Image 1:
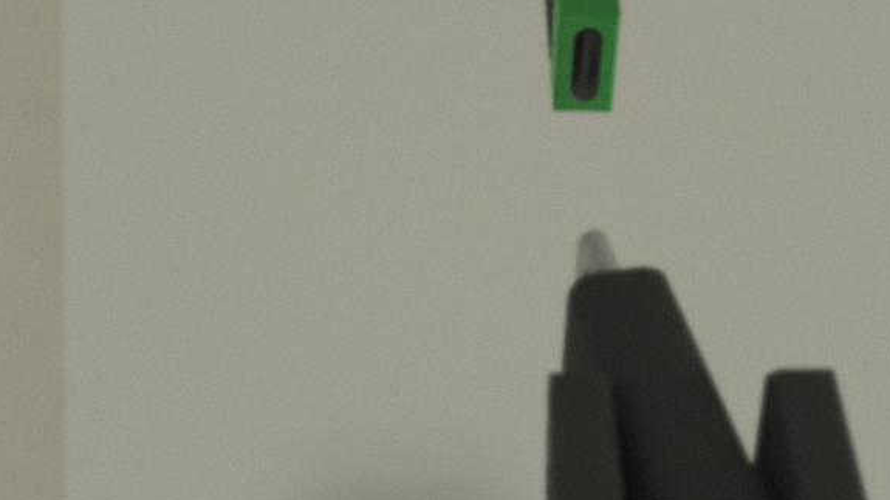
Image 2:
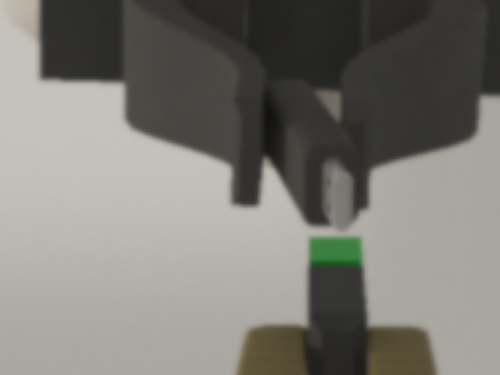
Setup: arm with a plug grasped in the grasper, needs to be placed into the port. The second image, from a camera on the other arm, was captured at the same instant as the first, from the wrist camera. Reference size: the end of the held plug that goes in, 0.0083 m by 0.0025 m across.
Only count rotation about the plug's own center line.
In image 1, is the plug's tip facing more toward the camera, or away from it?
away
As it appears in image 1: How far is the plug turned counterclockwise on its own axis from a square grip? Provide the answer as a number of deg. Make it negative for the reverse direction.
-2
